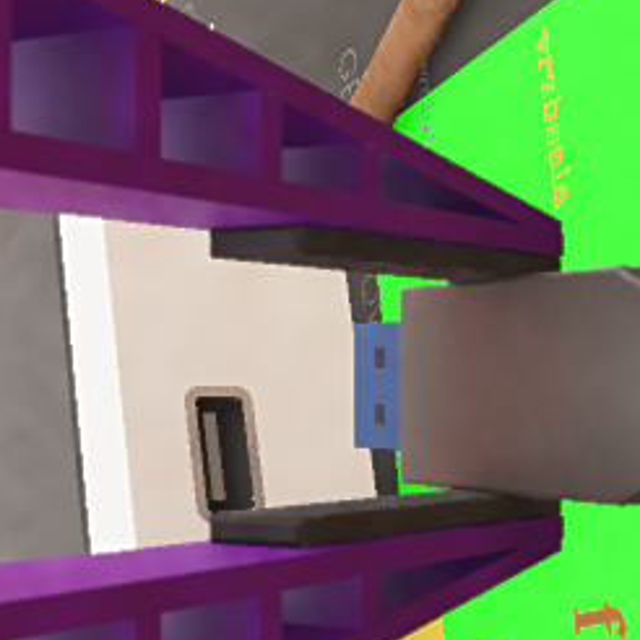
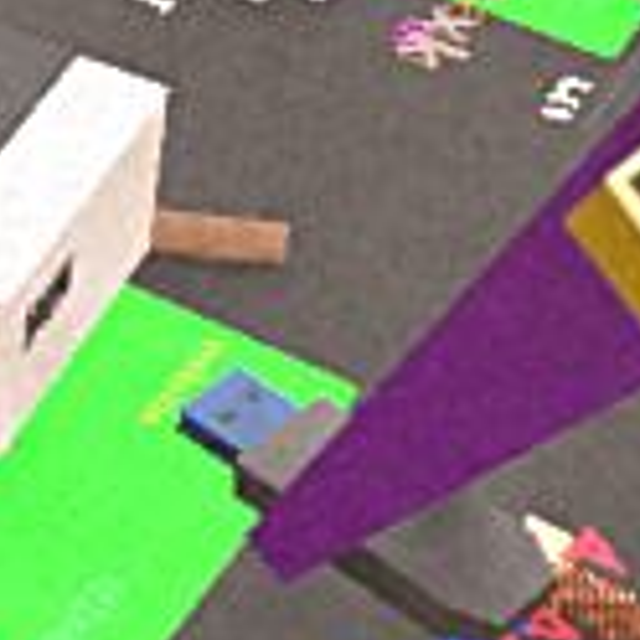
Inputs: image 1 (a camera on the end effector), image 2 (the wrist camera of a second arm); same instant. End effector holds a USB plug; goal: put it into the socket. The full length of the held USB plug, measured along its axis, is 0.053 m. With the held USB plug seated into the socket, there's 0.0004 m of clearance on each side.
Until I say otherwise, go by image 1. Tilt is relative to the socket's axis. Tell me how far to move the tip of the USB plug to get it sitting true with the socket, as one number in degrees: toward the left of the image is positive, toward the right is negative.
-2.2°
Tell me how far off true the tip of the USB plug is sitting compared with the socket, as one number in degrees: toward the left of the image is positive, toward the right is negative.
2.2°
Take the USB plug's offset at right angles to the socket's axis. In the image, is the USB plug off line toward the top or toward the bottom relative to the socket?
Toward the top
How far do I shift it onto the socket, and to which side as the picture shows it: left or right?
5.7 mm to the left
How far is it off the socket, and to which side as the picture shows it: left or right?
5.7 mm to the right
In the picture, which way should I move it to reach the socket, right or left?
left
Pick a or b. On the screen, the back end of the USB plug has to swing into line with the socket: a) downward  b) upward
b
